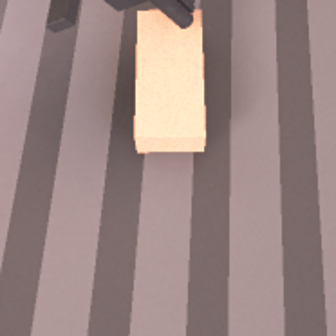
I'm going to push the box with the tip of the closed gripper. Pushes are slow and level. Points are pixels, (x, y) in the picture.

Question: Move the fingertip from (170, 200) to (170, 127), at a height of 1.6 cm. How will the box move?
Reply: It slides along with almost no turn.
